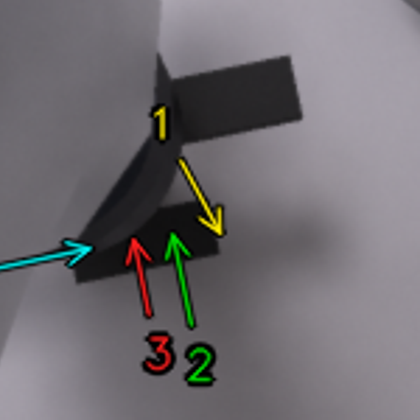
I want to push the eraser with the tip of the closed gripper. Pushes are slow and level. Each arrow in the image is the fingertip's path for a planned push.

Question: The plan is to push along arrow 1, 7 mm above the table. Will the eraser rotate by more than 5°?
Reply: Yes.
